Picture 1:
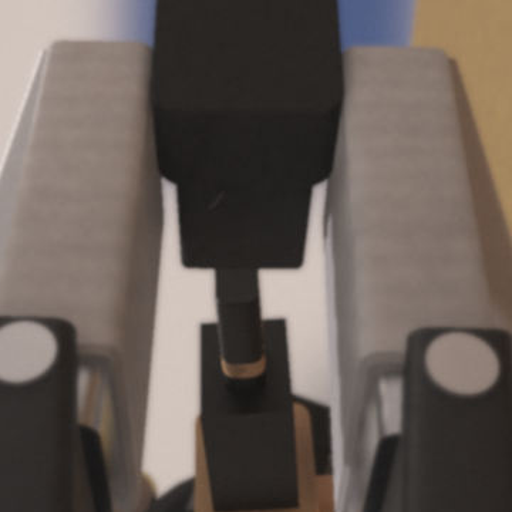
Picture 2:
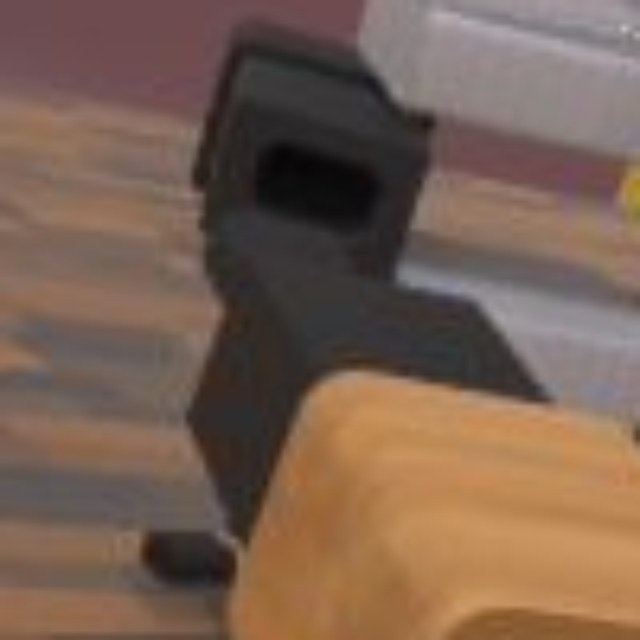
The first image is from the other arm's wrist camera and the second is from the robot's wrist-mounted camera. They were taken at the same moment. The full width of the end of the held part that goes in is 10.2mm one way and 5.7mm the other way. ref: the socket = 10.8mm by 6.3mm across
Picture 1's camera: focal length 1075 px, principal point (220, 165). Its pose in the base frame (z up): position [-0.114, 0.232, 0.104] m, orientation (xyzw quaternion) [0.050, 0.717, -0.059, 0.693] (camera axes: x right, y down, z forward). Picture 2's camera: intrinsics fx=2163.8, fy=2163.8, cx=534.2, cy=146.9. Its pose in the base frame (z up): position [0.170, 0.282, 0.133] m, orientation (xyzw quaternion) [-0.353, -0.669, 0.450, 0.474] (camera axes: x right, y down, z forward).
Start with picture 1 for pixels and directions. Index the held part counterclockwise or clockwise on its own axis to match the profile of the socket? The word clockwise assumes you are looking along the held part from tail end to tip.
Counterclockwise
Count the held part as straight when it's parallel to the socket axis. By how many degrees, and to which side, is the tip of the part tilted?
5° to the left
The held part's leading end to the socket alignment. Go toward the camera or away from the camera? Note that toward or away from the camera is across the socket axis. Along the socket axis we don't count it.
Toward
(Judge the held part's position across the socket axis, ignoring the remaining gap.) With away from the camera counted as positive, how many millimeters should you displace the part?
-3.7 mm
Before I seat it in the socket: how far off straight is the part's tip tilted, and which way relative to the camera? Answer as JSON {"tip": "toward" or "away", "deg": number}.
{"tip": "away", "deg": 17}
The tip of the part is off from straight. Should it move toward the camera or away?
toward
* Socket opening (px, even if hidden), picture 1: (241, 200)
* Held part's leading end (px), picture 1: (236, 276)
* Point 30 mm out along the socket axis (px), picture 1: (238, 323)
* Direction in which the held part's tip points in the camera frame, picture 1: [-0.08, -0.78, -0.62]
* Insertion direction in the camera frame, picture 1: [0.00, -0.56, -0.83]
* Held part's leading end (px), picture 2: (269, 253)
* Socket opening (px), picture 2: (315, 192)
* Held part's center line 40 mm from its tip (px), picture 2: (439, 538)
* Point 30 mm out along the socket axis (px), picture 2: (316, 295)
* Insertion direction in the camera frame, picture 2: [-0.10, -0.23, 0.97]
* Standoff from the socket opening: 23.9 mm
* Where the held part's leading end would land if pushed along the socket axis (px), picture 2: (274, 176)
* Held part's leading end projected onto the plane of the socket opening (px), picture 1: (238, 172)
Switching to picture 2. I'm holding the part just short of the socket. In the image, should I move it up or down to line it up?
down
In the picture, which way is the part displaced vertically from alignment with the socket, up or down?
Up
